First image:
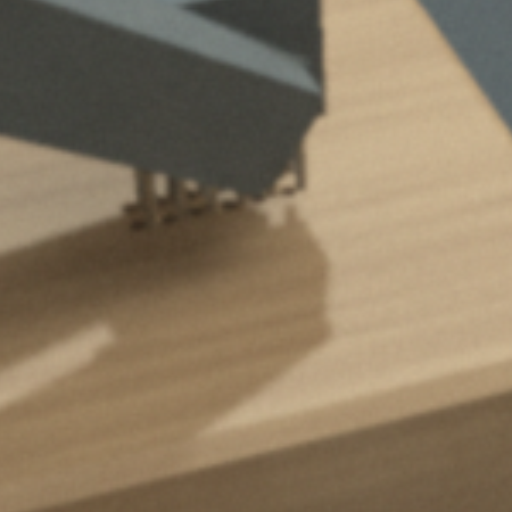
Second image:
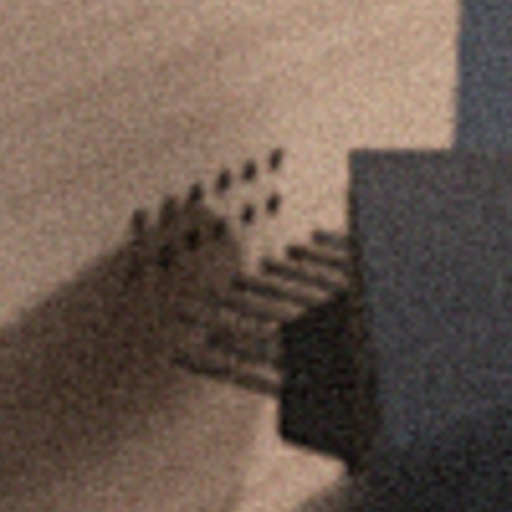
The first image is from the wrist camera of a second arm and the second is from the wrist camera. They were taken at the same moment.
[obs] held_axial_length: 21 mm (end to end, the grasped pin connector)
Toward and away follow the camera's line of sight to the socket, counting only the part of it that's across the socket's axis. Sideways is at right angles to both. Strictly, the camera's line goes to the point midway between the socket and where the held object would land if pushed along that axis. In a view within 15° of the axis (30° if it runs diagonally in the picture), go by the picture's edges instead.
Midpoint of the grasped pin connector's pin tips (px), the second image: (248, 295)
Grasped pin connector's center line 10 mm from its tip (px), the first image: (215, 93)
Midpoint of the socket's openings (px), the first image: (208, 199)
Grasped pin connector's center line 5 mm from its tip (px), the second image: (325, 317)
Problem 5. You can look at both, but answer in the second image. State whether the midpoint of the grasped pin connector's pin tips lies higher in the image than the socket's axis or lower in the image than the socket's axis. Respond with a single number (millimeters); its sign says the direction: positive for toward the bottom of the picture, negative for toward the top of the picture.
3.5
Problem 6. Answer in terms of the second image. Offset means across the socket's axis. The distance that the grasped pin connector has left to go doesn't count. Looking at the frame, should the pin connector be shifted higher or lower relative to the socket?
Higher
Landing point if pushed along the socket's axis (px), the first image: (224, 225)
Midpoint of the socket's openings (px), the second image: (209, 214)
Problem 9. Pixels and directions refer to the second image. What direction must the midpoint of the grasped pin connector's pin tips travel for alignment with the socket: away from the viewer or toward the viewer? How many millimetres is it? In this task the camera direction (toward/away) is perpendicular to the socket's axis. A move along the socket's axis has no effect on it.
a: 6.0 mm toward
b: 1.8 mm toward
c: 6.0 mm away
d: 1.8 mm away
b
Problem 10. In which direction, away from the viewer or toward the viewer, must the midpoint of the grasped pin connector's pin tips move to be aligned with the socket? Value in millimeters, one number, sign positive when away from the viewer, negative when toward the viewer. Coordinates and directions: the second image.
-1.8
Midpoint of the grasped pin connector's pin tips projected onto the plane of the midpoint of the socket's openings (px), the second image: (208, 283)
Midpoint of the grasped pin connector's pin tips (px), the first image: (222, 197)
